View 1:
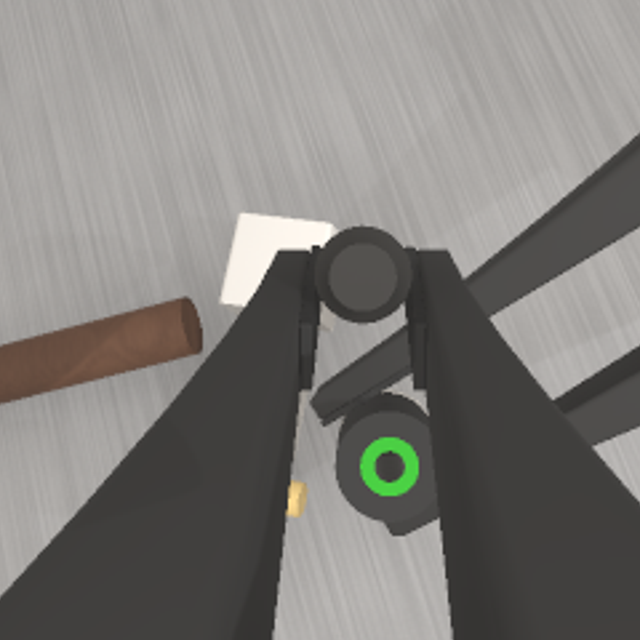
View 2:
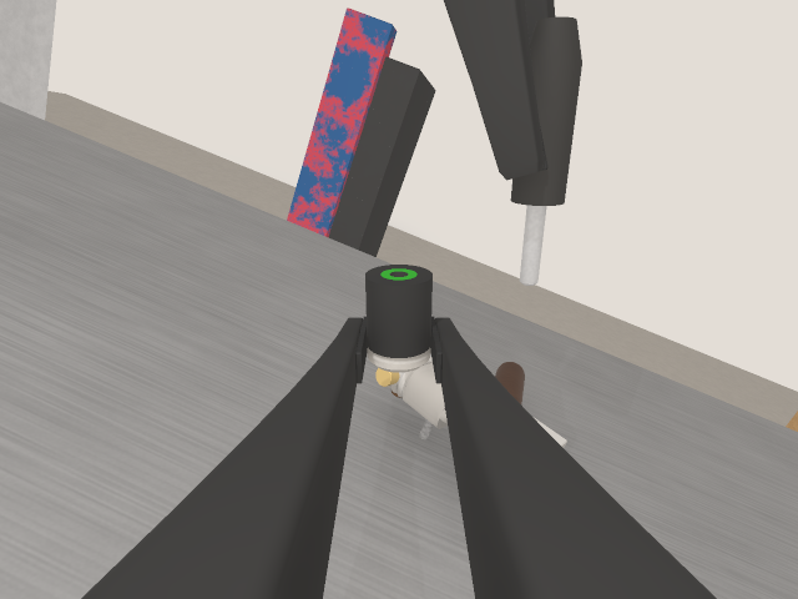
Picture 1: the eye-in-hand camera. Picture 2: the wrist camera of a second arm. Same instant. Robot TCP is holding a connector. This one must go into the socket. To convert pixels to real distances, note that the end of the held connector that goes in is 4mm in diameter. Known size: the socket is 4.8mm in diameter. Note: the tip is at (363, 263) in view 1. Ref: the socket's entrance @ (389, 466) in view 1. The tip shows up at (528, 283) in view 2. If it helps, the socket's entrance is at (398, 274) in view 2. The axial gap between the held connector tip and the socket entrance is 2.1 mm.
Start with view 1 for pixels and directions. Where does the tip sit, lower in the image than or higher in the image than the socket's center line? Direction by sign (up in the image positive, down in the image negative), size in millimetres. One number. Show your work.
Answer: Tip at (363, 263), socket at (389, 466)
Gap along the axis ≈ 2.1 mm
Pushed straight in, it lands at (363, 263)
Its miss has a component of 203.2 px up in the image
Scale that way ≈ 6.52 px/mm
Offset = 203.2 / 6.52 = 31.2 mm
So: 31.2
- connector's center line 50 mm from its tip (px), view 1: (363, 277)
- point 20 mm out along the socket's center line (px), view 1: (393, 501)
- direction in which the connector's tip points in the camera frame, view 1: [0.02, 0.05, 1.00]
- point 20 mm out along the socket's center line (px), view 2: (398, 192)
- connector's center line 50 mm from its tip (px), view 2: (556, 23)
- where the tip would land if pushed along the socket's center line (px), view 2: (527, 292)
